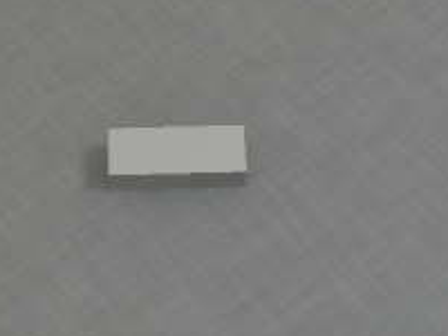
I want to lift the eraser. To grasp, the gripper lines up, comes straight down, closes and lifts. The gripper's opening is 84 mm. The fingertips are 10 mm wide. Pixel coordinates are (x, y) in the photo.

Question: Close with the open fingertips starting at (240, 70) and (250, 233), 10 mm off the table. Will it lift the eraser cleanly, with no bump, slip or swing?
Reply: Yes.
